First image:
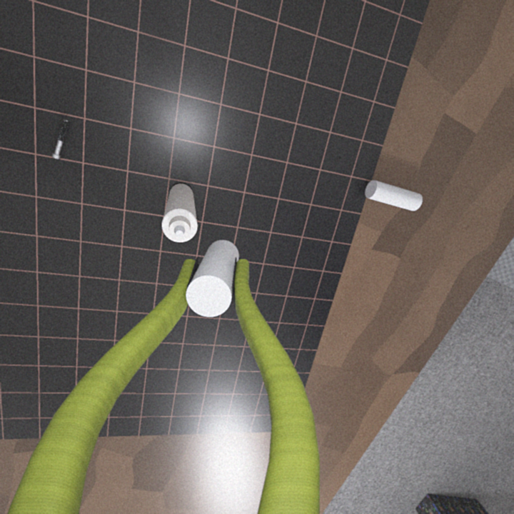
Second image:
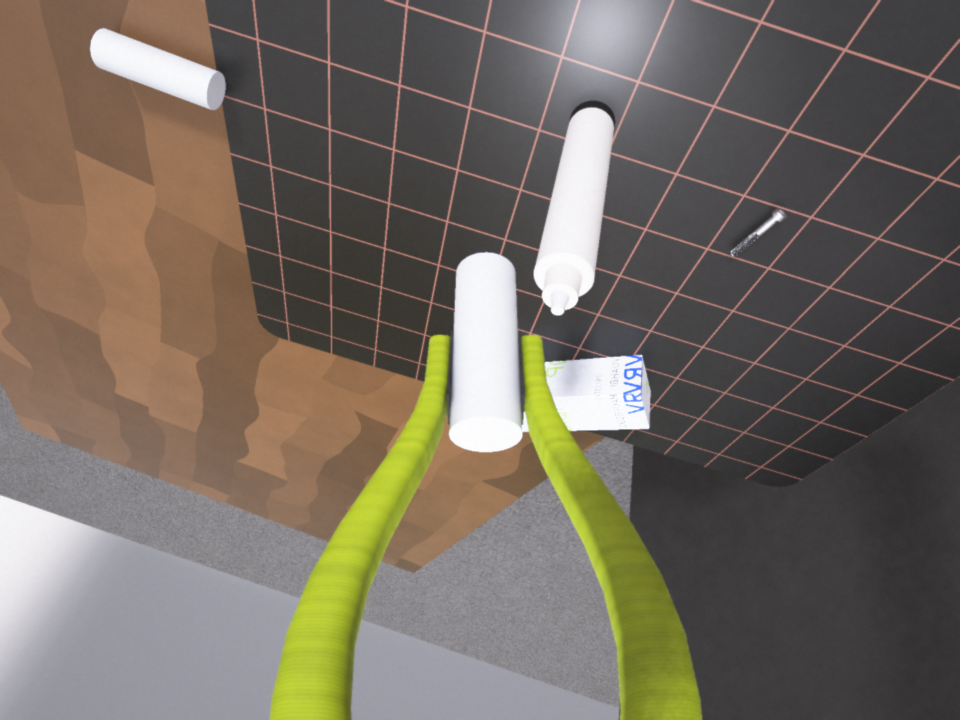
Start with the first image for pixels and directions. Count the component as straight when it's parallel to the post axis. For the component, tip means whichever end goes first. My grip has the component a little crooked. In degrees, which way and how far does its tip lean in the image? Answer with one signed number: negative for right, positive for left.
-12°
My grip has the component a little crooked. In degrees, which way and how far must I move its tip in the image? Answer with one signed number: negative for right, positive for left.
12°
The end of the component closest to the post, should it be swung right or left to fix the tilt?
It should be swung left.
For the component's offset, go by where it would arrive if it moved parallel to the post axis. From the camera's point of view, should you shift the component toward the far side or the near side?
The near side
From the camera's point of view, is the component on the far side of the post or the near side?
The far side
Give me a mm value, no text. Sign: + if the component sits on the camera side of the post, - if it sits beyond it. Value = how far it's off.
-14.9
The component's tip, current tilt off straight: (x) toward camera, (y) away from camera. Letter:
y
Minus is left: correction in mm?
-21.6 mm
